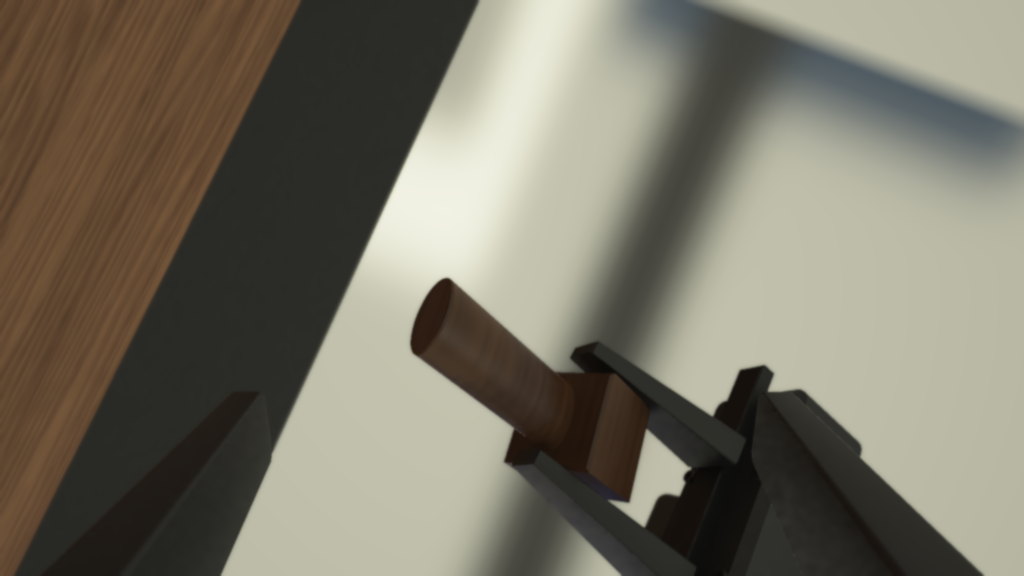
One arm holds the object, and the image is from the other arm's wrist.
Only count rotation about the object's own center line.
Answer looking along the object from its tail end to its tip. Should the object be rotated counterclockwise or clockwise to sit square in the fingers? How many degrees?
6.4 degrees counterclockwise
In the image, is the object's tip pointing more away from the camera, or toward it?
Toward
